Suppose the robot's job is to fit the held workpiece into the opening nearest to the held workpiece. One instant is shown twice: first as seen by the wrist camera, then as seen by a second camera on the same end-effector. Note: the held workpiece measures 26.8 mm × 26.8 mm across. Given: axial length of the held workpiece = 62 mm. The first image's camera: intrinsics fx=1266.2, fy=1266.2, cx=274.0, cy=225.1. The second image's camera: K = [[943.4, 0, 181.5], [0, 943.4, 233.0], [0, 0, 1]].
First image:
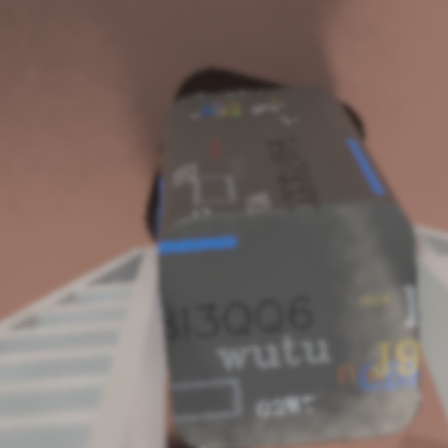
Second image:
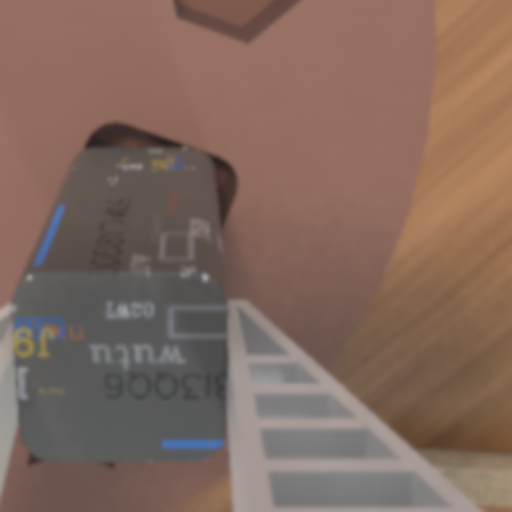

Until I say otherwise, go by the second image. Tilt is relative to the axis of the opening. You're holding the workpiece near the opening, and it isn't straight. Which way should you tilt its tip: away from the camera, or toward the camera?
toward
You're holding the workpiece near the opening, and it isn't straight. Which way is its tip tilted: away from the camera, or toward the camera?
away
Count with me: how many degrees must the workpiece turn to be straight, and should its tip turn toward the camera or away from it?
2 degrees, toward the camera.
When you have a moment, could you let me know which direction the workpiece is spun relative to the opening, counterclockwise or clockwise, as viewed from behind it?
Counterclockwise
